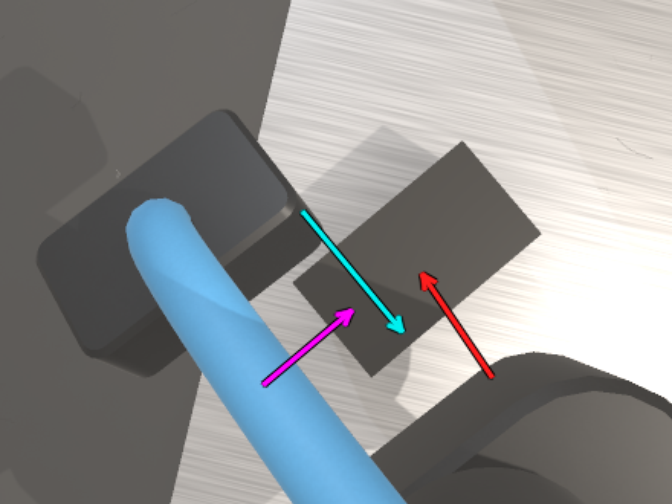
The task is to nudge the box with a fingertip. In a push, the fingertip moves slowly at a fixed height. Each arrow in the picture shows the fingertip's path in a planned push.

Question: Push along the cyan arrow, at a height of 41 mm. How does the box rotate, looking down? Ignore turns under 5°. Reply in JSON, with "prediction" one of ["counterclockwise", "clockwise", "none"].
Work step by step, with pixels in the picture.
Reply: The push goes from (303, 212) to (401, 330).
In the picture, it goes mostly down.
The center of mass is at (413, 260).
The push's line passes left of the center of mass.
Pushing down, left of the center of mass, turns it counterclockwise.
Answer: {"prediction": "counterclockwise"}
